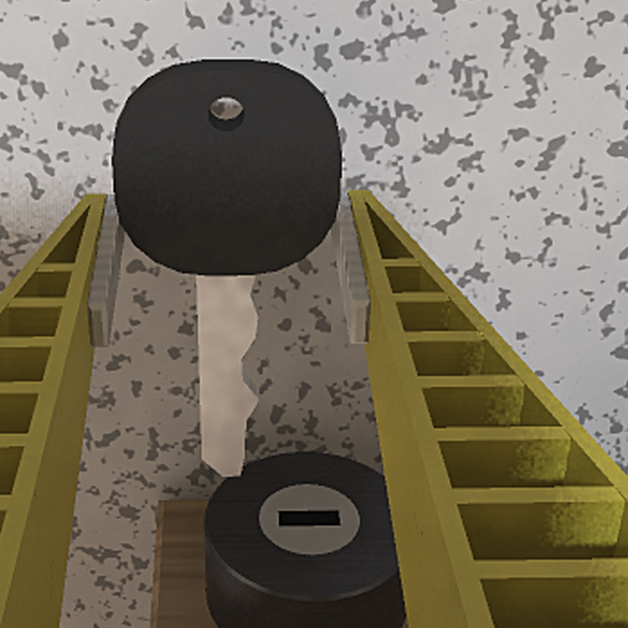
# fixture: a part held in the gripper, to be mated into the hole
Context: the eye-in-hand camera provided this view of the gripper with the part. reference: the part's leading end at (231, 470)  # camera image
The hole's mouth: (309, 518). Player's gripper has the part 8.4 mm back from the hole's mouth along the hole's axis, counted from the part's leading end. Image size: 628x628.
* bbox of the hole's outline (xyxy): [278, 510, 340, 526]
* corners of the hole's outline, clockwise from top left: (278, 511), (338, 510), (340, 525), (279, 526)
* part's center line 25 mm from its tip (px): (229, 312)
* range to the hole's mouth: 16.2 cm
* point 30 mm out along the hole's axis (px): (314, 336)
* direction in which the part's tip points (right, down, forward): [0.01, 0.87, 0.49]
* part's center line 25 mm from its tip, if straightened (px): (229, 312)
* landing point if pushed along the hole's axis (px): (231, 518)
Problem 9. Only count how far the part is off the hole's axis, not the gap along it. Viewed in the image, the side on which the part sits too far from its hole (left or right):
Left
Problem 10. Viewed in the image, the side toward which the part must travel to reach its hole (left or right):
Right
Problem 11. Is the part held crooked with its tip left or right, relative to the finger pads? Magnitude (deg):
0°
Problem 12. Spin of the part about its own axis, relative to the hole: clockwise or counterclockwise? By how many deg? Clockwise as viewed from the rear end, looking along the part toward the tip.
0°
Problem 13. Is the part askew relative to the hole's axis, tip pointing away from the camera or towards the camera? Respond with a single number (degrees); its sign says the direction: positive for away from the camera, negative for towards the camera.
0
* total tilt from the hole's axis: 0°
